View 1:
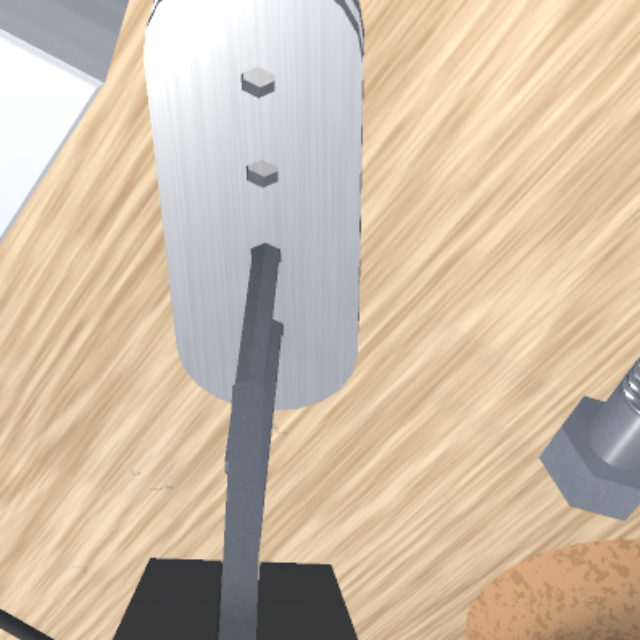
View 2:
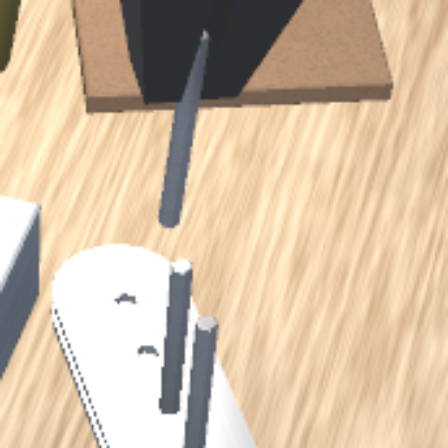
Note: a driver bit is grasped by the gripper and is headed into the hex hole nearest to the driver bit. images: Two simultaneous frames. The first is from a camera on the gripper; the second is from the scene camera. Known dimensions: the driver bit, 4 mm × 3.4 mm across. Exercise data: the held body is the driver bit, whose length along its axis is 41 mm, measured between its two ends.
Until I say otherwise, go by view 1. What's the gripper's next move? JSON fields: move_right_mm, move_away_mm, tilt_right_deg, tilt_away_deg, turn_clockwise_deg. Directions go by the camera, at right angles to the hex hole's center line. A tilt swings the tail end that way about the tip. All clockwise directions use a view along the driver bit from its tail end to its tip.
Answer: {"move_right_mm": -1.6, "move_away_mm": -1.7, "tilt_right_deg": -3, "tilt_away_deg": 1, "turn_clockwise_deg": -4}
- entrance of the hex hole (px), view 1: (262, 173)
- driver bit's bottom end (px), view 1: (248, 390)
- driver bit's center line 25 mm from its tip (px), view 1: (239, 586)
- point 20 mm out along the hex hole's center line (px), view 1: (247, 282)
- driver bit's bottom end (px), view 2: (168, 222)
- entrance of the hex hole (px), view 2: (147, 353)
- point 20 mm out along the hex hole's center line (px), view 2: (153, 277)
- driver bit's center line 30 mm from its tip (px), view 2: (189, 88)
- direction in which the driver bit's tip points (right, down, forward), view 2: [-0.05, 0.65, 0.76]
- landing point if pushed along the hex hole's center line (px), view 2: (157, 358)
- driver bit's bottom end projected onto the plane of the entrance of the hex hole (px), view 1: (273, 185)
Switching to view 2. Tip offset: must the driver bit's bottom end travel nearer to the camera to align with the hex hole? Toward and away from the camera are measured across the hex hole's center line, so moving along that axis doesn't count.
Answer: no
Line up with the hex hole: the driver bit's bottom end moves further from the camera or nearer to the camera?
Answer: further
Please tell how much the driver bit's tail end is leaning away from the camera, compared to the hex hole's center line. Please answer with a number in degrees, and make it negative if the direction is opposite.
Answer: 1
